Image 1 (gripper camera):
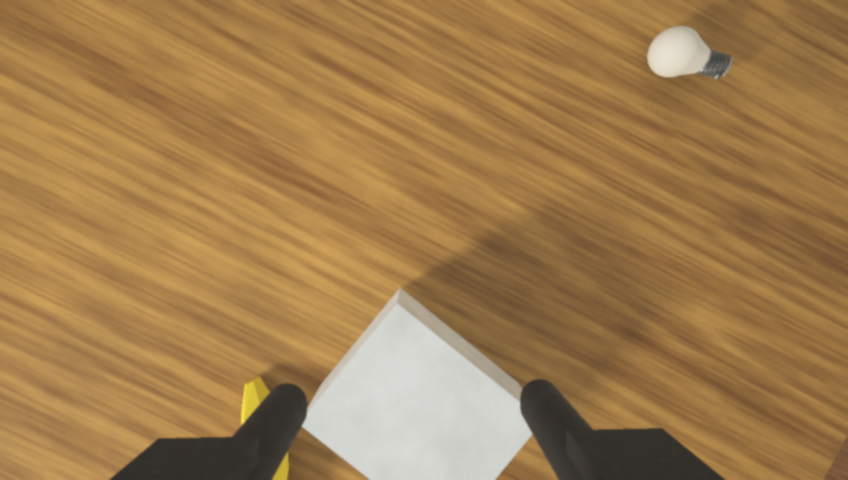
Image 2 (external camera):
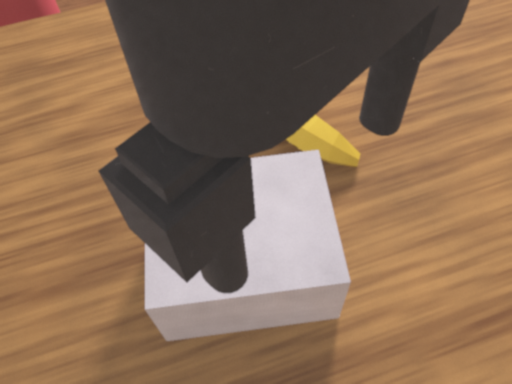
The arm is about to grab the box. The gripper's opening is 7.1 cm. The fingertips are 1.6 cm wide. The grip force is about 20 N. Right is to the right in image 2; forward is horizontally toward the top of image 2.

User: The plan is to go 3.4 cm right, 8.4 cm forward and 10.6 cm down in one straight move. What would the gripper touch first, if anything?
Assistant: The box
